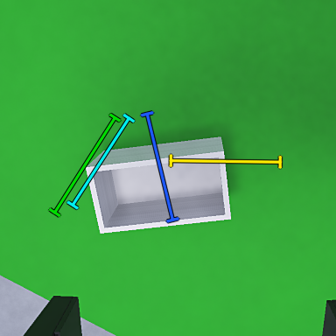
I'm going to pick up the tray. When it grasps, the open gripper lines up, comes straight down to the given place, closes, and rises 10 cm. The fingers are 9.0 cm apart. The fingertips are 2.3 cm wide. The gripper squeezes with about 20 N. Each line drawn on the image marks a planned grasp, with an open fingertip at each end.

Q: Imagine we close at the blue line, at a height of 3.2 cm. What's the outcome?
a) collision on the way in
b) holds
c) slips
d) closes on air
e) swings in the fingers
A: b
